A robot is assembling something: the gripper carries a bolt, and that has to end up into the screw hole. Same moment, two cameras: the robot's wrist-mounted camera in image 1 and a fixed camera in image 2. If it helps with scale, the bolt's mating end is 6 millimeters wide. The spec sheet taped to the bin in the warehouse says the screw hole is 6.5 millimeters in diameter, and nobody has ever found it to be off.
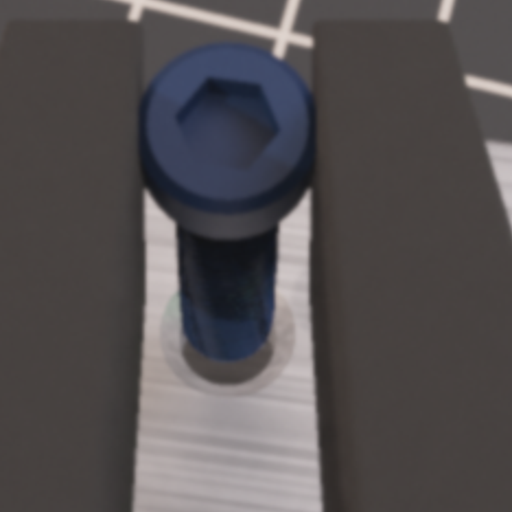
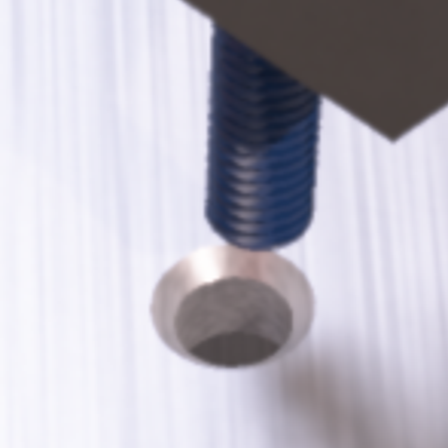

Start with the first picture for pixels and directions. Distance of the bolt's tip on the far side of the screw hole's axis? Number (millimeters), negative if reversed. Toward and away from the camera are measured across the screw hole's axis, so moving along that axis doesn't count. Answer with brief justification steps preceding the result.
The first picture: leading end at (227, 318), screw hole at (227, 332)
The second picture: leading end at (259, 213), screw hole at (233, 306)
Let g be the gap along the axis, d the offset away from the first picture's camera, and s the offset to the right in the first picture
s ≈ 0.0 mm
In the first picture it looks 0.9 mm out along the axis: 0.33 g + 0.94 d = 0.9
In the second picture it looks 4.9 mm out along the axis: 0.65 g - 0.12 d + 0.75 s = 4.9
Solving: g = 7.2 mm, d = -1.6 mm
Answer: -1.6
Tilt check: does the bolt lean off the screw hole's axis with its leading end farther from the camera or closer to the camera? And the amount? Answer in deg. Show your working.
If it were straight, the bolt would be seen about 20° from end-on
It's seen about 16° from end-on
Its back end leans 20 - 16 = 4° closer to the camera, so its leading end points farther from the camera
Answer: 4° farther
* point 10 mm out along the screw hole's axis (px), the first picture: (227, 278)
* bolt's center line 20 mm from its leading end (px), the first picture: (227, 215)
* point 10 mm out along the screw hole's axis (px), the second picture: (227, 181)
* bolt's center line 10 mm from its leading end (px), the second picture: (266, 82)
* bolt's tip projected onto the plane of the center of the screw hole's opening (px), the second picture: (262, 302)
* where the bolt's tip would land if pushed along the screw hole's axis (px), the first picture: (227, 356)
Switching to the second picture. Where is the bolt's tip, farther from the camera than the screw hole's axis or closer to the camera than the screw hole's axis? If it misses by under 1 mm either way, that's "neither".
neither
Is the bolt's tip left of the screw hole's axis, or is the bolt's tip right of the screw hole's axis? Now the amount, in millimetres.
1.6 mm right
